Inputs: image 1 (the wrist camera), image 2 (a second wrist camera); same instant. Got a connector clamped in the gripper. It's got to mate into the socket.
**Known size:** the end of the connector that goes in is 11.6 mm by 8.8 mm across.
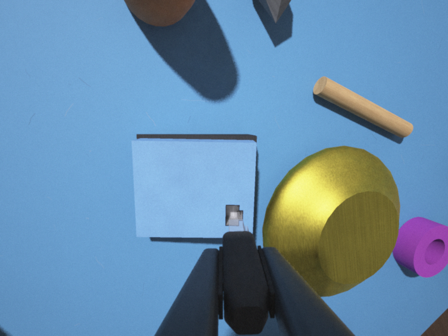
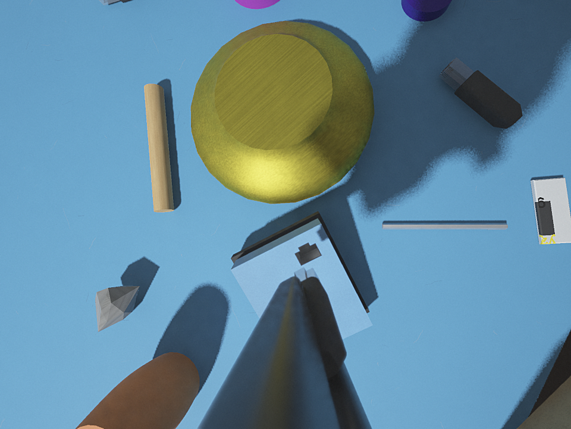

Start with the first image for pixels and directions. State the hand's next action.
Roll the connector 2° clockwise, as seen from its back end. Shift the connector 0.8 mm left and 4.2 mm away from the camera. Then slide it straight in.
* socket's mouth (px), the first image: [232, 215]
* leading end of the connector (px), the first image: [235, 230]
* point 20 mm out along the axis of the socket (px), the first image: [234, 230]
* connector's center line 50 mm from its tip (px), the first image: [246, 309]
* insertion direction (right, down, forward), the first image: [-0.01, -0.19, 0.98]
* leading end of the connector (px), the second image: [304, 279]
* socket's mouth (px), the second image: [308, 254]
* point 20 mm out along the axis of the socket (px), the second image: [311, 267]
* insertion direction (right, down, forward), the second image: [-0.01, -0.18, 0.98]
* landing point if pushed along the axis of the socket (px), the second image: [301, 257]
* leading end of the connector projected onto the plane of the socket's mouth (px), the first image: [232, 208]
